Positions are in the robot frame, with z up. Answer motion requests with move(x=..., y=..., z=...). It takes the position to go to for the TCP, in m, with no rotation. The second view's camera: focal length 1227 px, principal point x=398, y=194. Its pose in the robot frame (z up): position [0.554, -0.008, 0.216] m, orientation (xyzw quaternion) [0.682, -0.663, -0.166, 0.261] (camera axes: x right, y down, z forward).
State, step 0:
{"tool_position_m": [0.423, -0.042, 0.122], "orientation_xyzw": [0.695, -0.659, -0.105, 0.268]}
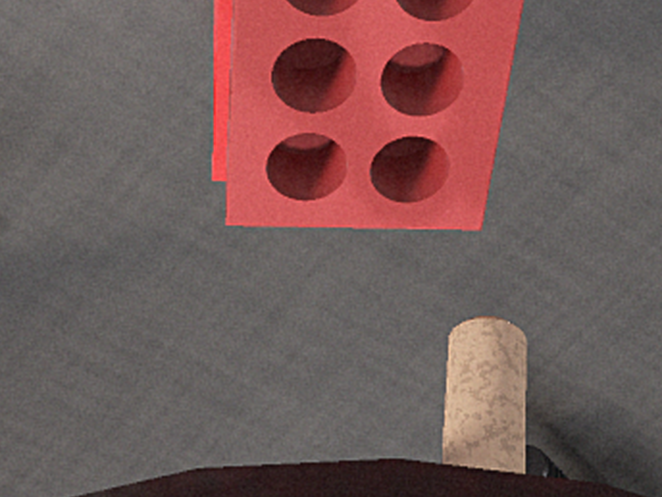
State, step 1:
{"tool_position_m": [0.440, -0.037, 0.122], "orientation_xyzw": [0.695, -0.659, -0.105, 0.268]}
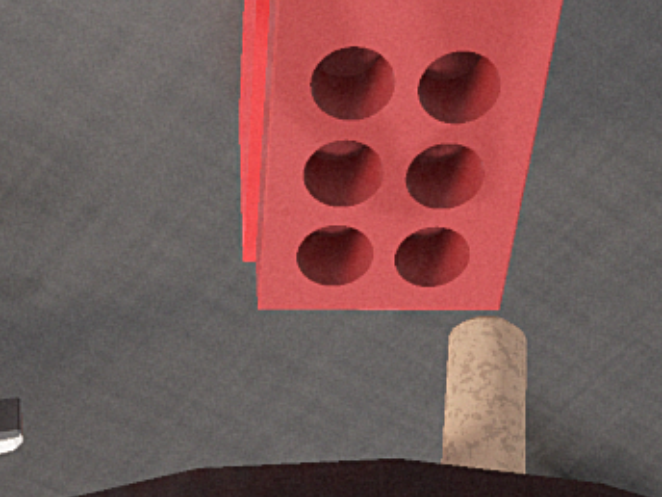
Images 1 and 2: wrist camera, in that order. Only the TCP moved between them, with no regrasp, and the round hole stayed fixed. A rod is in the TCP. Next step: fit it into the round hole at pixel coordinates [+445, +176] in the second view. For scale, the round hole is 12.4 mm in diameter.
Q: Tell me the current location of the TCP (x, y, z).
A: [0.440, -0.037, 0.122]
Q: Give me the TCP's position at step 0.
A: [0.423, -0.042, 0.122]
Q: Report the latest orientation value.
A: [0.695, -0.659, -0.105, 0.268]
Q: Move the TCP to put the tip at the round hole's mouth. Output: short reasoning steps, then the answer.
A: Now at [0.440, -0.037, 0.122]
Move by [-0.001, 0.000, -0.037]
x: 0.440 - 0.001 = 0.439
y: -0.037 + 0.000 = -0.037
z: 0.122 - 0.037 = 0.085
Answer: move(x=0.439, y=-0.037, z=0.085)
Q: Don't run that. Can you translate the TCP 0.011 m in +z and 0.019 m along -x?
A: move(x=0.421, y=-0.037, z=0.133)
